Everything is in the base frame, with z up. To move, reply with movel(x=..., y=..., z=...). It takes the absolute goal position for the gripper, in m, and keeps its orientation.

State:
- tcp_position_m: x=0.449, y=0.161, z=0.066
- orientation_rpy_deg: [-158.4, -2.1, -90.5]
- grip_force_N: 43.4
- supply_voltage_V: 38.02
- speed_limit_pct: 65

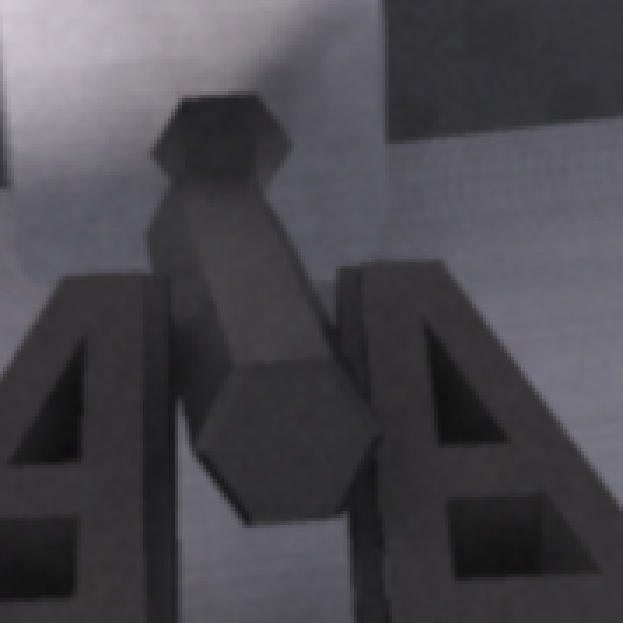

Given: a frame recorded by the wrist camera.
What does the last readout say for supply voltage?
38.02 V
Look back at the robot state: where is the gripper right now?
x=0.449, y=0.161, z=0.066
